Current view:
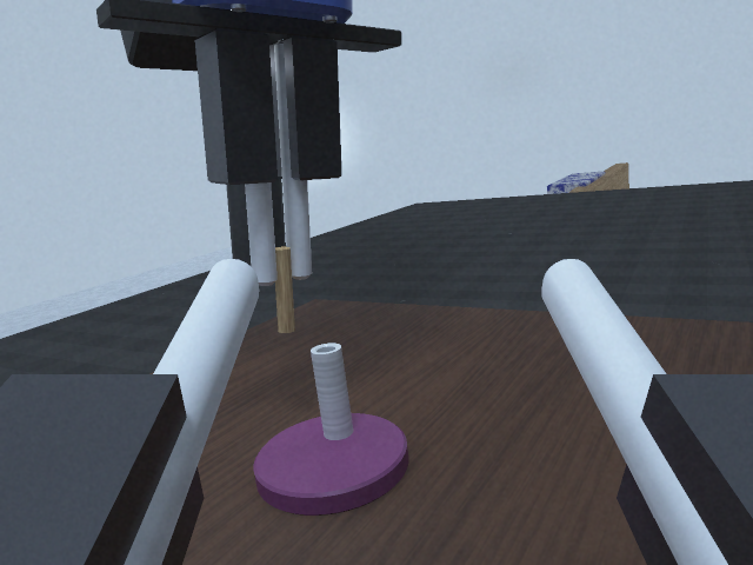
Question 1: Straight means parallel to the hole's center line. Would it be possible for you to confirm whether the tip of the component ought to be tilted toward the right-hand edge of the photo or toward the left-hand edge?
It ought to be tilted toward the right-hand edge.
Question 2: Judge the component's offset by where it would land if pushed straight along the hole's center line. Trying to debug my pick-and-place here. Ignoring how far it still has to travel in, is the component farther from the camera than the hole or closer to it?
Farther
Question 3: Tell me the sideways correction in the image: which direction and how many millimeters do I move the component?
Right, 13.6 mm
